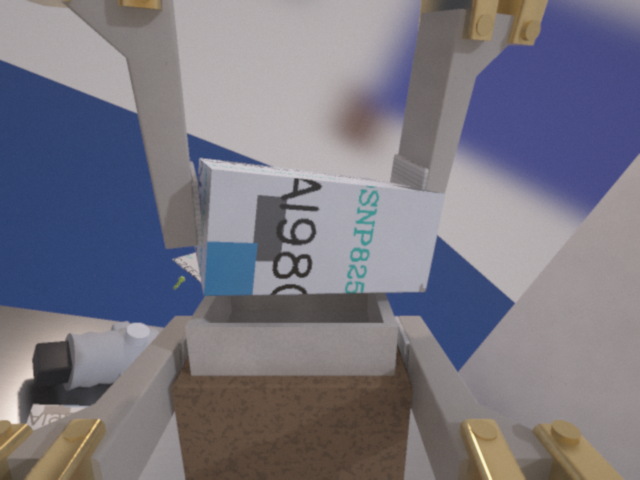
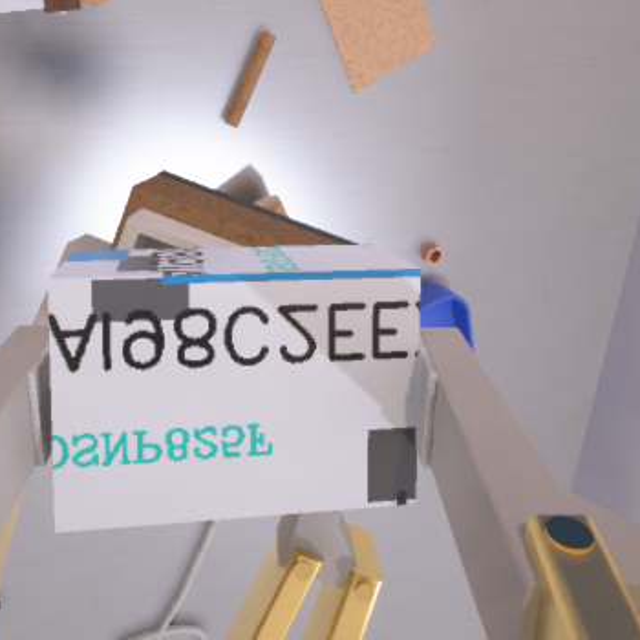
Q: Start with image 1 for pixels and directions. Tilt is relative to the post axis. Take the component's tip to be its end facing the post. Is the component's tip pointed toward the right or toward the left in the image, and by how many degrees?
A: Toward the left, 8°
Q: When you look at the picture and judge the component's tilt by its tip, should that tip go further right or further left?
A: The tip should go further right.
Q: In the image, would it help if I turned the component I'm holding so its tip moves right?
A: Yes
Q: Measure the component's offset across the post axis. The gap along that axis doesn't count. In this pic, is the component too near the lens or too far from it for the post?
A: Too far
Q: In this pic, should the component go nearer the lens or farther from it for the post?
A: Nearer
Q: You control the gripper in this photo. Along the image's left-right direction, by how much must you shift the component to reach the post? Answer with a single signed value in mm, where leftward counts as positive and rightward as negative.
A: +2.1 mm
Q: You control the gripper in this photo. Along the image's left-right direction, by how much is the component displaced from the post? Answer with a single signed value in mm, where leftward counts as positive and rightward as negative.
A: -2.1 mm
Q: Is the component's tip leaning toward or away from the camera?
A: It's leaning toward the camera.
